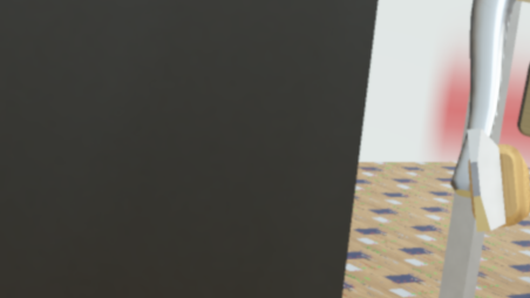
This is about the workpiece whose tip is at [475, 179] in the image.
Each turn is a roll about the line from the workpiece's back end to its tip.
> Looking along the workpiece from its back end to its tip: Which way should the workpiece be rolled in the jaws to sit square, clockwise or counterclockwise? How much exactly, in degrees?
19.2 degrees counterclockwise
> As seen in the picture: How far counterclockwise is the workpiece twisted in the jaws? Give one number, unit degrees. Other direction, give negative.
19.2
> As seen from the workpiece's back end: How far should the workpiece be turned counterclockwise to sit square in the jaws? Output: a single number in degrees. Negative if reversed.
19.2
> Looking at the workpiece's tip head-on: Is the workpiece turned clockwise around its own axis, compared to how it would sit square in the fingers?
no
